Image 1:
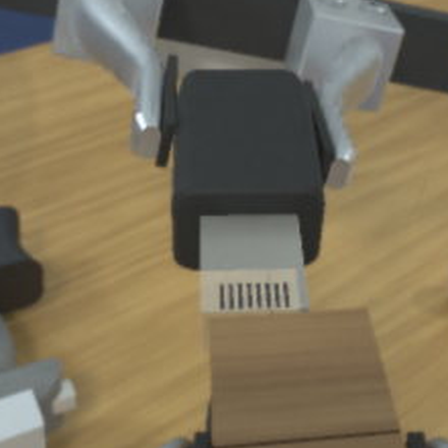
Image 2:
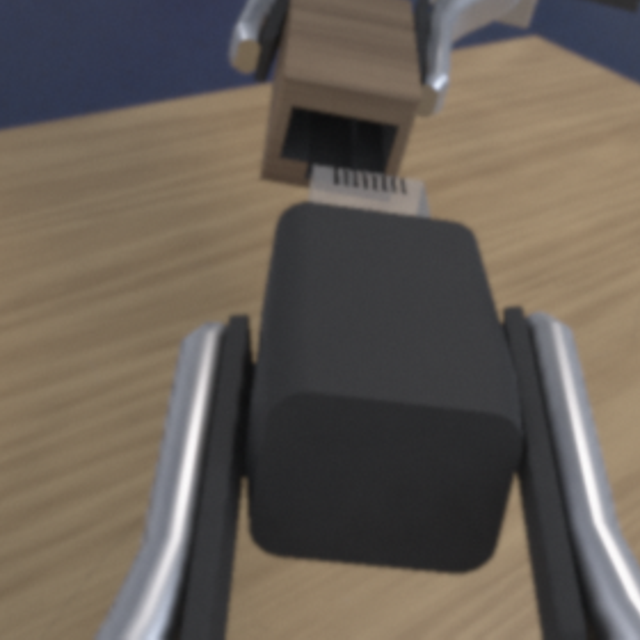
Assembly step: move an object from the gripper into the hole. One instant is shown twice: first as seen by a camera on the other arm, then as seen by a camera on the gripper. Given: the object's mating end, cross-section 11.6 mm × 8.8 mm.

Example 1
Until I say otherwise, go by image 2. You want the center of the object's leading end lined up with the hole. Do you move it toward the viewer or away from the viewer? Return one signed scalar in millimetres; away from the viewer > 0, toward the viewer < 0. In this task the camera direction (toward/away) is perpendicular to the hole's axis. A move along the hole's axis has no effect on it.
-2.2
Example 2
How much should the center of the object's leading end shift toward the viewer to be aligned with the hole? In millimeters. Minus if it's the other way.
2.2
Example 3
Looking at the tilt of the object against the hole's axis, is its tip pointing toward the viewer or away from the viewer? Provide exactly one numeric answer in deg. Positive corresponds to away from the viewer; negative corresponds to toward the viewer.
11
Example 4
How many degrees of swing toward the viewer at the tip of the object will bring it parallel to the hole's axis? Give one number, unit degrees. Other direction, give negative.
11
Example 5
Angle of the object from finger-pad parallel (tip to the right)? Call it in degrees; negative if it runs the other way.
-2
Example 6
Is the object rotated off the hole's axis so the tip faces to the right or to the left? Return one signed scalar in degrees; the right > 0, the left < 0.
-1
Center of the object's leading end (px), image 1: (254, 331)
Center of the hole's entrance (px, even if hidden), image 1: (289, 368)
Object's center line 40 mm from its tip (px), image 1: (240, 108)
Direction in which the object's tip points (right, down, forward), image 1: [0.10, 0.61, -0.78]
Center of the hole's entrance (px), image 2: (339, 141)
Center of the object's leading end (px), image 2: (363, 200)
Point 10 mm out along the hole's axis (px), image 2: (337, 198)
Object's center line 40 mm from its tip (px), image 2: (384, 480)
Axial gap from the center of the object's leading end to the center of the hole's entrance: 7.7 mm
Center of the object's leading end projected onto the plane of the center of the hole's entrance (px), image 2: (362, 157)
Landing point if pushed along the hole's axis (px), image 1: (259, 382)
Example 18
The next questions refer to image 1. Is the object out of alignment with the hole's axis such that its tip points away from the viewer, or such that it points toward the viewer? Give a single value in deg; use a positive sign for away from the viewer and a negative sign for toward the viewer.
11
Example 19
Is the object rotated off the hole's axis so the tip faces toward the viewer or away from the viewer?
Away
